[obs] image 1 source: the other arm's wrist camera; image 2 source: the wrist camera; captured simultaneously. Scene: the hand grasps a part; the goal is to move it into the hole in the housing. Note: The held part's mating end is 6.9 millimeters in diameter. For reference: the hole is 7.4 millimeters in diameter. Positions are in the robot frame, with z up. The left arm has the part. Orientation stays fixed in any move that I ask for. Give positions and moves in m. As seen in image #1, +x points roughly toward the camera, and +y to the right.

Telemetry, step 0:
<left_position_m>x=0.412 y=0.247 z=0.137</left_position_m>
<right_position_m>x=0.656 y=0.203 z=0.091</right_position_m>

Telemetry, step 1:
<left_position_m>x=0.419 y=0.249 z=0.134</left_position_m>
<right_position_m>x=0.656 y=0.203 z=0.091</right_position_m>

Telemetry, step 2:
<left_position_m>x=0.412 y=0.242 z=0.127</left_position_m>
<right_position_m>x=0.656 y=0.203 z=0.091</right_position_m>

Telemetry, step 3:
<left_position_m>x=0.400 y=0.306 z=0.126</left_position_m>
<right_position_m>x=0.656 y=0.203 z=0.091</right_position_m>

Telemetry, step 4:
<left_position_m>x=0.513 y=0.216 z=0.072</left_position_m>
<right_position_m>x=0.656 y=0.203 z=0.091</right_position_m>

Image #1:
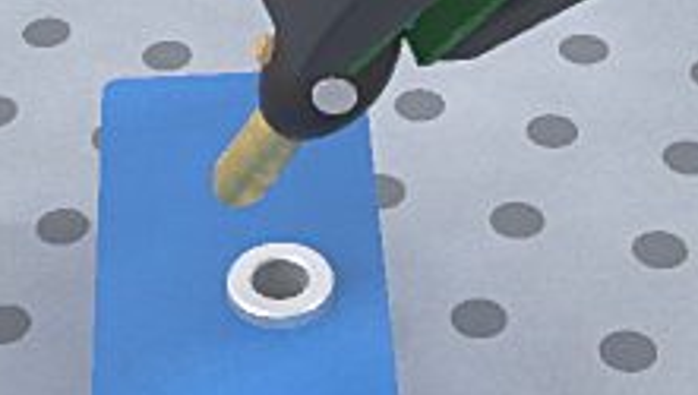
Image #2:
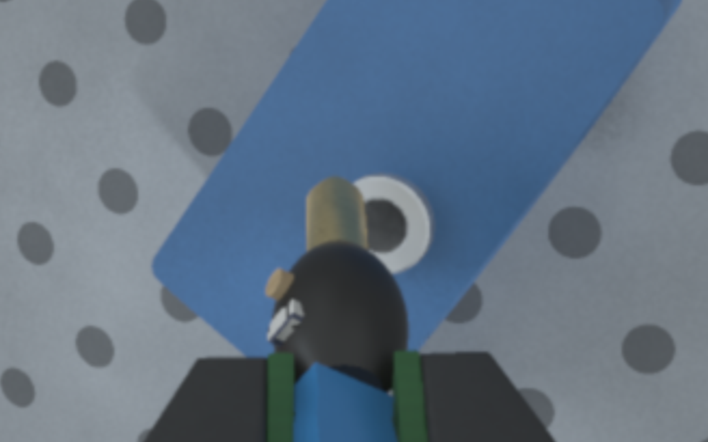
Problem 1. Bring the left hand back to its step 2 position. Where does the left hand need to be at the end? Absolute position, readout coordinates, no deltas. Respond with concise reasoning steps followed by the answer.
Now at x=0.513 y=0.216 z=0.072
Move by x=-0.101 y=0.026 z=0.055
x: 0.513 - 0.101 = 0.412
y: 0.216 + 0.026 = 0.242
z: 0.072 + 0.055 = 0.127
=> x=0.412 y=0.242 z=0.127
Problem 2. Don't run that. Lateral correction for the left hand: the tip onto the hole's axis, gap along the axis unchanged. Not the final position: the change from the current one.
x=0.005 y=0.006 z=0.000
